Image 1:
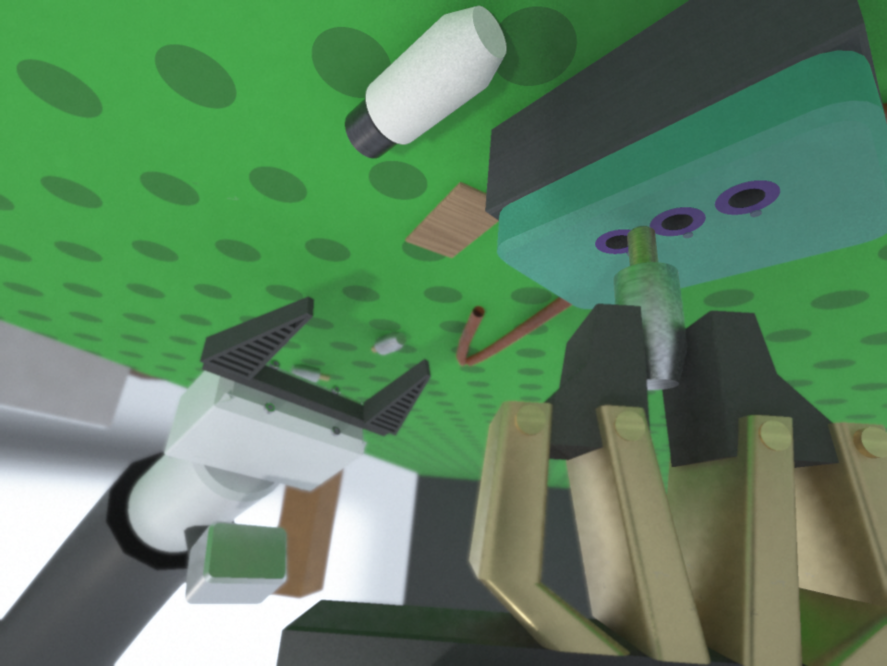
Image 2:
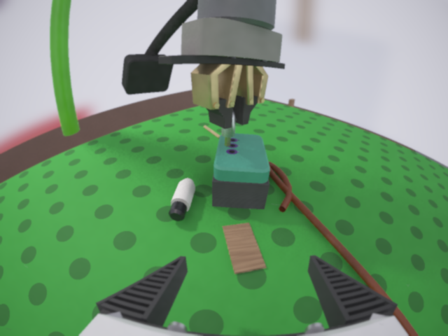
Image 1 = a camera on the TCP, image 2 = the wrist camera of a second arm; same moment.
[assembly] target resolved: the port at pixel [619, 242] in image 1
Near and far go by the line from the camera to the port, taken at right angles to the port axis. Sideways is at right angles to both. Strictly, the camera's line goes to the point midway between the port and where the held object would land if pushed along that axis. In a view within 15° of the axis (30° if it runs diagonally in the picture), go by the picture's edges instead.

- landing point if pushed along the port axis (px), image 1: (640,222)

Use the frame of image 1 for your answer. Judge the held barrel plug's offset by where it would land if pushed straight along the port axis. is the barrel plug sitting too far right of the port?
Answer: yes

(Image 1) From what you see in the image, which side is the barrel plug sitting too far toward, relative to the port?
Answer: The right
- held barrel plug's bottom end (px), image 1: (640,230)
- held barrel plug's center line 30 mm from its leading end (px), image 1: (653,366)
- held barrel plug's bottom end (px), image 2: (227,145)
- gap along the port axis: 2.1 mm
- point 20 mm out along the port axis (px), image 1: (622,322)
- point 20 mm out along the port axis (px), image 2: (233,131)
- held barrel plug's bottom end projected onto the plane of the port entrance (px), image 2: (227,147)

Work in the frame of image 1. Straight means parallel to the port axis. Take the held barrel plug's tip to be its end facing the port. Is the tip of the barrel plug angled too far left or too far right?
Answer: Too far left
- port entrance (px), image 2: (231,151)

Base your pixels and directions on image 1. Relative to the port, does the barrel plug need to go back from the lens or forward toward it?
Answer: Back from the lens, 7.2 mm.
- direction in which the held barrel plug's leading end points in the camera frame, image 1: [0.06, -0.94, 0.35]
